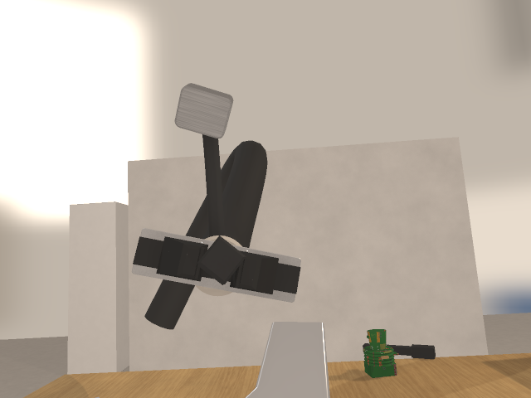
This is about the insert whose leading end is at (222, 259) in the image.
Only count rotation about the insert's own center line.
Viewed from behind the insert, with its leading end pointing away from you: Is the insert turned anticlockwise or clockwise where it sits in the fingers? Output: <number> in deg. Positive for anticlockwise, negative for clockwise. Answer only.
27

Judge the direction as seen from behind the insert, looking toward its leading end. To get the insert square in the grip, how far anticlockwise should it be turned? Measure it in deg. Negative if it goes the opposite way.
-27

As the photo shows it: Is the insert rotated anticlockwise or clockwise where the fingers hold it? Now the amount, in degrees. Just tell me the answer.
Clockwise, 27°

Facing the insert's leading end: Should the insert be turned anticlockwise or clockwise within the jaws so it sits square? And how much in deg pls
Anticlockwise, 27°
